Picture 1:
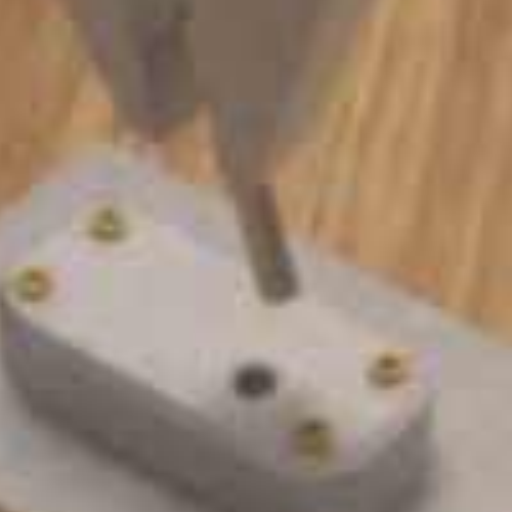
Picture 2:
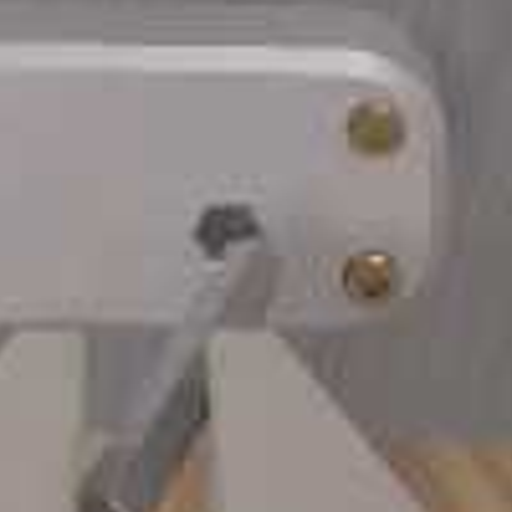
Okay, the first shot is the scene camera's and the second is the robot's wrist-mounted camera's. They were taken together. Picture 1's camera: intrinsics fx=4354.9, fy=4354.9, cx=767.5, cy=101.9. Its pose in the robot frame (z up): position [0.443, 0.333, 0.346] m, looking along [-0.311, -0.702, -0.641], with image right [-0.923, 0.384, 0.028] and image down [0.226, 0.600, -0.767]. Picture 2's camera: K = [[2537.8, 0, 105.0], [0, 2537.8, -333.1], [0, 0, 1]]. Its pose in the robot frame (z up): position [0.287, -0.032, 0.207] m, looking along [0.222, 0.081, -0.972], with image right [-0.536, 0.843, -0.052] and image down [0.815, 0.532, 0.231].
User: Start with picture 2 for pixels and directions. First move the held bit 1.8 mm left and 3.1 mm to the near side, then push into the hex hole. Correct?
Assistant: Not yet. That move goes the wrong way. Tilt the held bit's rear end 15° right, pivoting on its tip. Turn it 16° clockwise, as seen from its rear end. Move the held bit 1.8 mm left and 3.1 mm to the far side. Then guide it straight in.
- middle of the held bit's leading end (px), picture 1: [280, 295]
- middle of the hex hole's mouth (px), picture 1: [253, 380]
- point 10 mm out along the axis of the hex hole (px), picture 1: [248, 308]
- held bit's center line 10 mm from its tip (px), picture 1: [257, 214]
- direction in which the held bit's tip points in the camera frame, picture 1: [0.18, 0.84, 0.51]
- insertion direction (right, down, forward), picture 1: [-0.03, 0.77, 0.64]
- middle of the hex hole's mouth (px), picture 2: [228, 238]
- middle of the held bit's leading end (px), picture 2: [252, 265]
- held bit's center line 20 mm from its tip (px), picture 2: [173, 404]
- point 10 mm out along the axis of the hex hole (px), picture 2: [227, 302]
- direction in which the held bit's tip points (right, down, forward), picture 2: [0.30, -0.21, 0.93]
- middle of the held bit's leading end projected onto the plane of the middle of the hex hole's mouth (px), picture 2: [252, 199]
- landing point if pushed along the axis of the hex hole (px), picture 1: [285, 370]

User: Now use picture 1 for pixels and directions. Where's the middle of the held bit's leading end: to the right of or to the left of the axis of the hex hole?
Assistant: right
